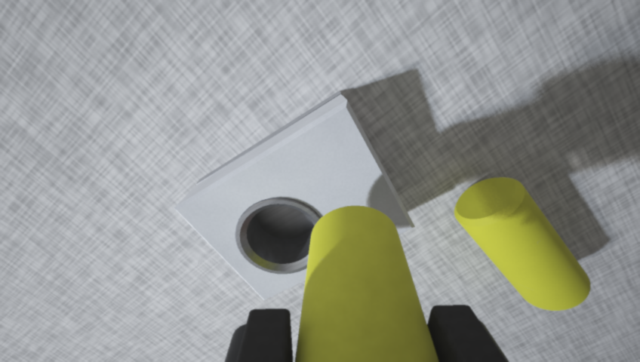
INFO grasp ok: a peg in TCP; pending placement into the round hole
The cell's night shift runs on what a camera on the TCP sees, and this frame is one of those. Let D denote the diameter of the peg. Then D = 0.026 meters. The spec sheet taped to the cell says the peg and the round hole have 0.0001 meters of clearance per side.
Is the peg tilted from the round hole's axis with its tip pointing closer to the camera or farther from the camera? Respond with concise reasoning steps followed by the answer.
Tip at (353, 237)
30 mm back along its center line: (362, 333)
If it were straight, that would be at (374, 325)
The difference has a component of 9.2 px farther from the camera
At about 3.38 px/mm, that's 9.2 / 3.38 = 2.7 mm
Its rear end leans asin(2.7 / 30) = 5° that way, so its tip points closer to the camera
Final answer: Closer

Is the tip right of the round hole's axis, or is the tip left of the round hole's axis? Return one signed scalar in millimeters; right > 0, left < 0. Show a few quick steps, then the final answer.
Tip at (353, 237), round hole at (281, 239)
Gap along the axis ≈ 14.0 mm
Pushed straight in, it lands at (348, 213)
Its miss has a component of 67.0 px right
Scale that way ≈ 2.76 px/mm
Offset = 67.0 / 2.76 = 24.3 mm
Final answer: 24.3

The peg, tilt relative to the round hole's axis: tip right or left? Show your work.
Tip at (353, 237)
30 mm back along its center line: (362, 333)
If it were straight, that would be at (374, 325)
The difference has a component of 11.6 px left
At about 4.89 px/mm, that's 11.6 / 4.89 = 2.4 mm
Its rear end leans asin(2.4 / 30) = 5° that way, so its tip points right
Final answer: Right

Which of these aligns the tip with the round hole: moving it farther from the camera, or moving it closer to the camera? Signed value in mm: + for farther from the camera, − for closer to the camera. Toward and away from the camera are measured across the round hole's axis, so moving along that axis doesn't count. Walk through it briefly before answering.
Tip at (353, 237), round hole at (281, 239)
Gap along the axis ≈ 14.0 mm
Pushed straight in, it lands at (348, 213)
Its miss has a component of 25.5 px closer to the camera
Scale that way ≈ 2.33 px/mm
Offset = 25.5 / 2.33 = 10.9 mm
Final answer: 10.9

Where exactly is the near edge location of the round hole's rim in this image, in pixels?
(279, 208)

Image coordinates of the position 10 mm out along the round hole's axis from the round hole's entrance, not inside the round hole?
(277, 257)

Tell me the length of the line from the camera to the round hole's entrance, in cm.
9.9 cm

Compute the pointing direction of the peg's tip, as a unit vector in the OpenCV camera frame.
[0.05, -0.49, 0.87]

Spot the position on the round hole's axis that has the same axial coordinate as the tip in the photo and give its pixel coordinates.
(276, 266)
